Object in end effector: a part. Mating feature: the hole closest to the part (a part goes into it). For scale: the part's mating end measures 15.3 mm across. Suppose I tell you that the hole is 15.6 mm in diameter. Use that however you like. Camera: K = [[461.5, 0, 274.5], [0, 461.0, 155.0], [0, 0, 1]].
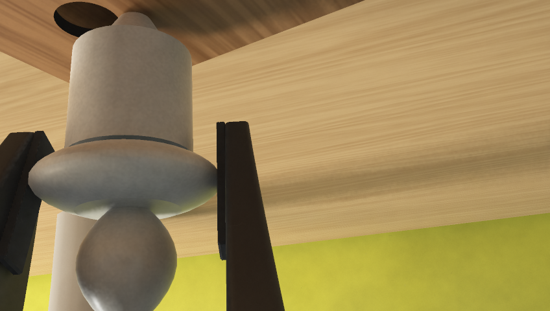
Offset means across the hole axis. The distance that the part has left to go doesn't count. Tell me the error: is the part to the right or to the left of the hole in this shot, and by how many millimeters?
To the right, 11.0 millimeters

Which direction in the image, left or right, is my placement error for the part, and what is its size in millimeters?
Right, 11.0 mm

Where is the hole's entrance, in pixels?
(88, 22)

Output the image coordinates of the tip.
(135, 21)

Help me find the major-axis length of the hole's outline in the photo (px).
68

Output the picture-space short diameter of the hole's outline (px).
36

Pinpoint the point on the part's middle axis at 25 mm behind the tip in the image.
(132, 112)

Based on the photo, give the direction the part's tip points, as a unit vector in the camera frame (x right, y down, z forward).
[-0.07, -0.94, 0.33]

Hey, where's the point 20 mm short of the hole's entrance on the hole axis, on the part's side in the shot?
(83, 94)

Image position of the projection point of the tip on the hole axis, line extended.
(88, 23)

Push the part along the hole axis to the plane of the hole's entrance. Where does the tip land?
(135, 20)

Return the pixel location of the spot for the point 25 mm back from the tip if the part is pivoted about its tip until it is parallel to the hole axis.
(132, 112)

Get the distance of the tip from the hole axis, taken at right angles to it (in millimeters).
11.5
